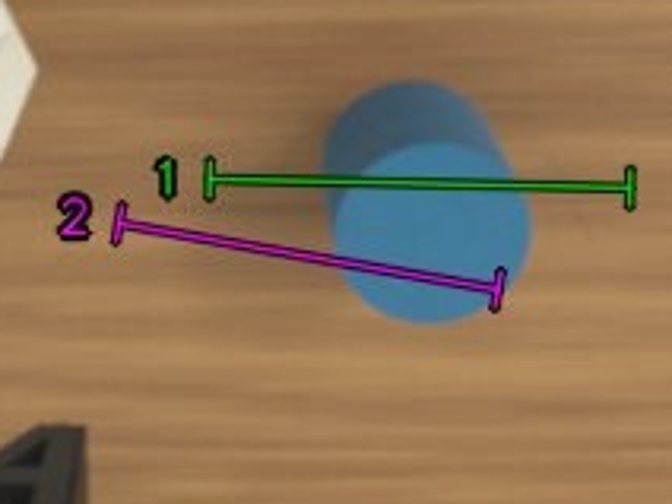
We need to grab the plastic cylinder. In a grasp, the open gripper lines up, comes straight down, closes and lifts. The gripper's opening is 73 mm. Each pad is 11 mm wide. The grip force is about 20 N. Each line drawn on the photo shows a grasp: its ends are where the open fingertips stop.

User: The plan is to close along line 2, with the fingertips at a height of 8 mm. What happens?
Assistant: A finger catches its edge, and pushes it aside.
